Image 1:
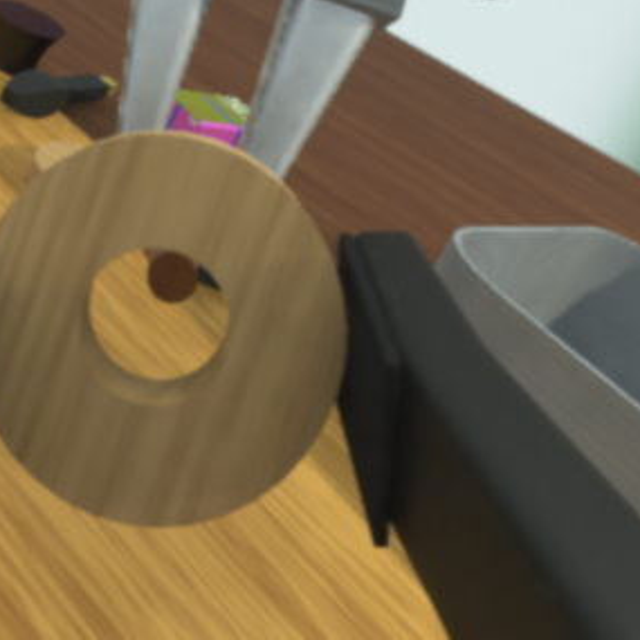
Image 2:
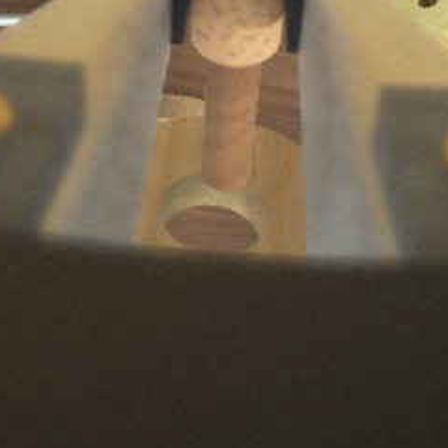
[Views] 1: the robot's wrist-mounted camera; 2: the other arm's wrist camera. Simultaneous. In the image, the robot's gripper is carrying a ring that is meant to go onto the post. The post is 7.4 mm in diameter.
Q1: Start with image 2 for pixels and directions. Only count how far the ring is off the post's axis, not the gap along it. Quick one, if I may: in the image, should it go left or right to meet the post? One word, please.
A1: right
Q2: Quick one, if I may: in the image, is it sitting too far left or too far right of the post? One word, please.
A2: left
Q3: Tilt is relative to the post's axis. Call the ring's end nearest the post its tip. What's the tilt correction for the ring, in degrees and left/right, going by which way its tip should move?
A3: 3° left
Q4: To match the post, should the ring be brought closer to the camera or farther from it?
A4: Closer
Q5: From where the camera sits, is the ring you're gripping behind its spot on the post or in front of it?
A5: Behind
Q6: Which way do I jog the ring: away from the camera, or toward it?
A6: toward
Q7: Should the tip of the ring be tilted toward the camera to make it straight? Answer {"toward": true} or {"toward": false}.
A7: {"toward": true}
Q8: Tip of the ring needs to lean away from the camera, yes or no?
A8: No
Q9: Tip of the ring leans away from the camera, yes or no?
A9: Yes
